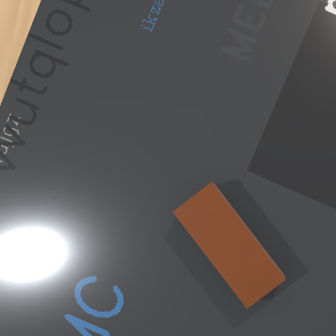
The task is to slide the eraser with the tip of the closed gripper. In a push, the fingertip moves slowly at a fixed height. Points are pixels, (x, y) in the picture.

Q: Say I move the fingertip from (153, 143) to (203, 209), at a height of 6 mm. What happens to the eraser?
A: It slides along with almost no turn.
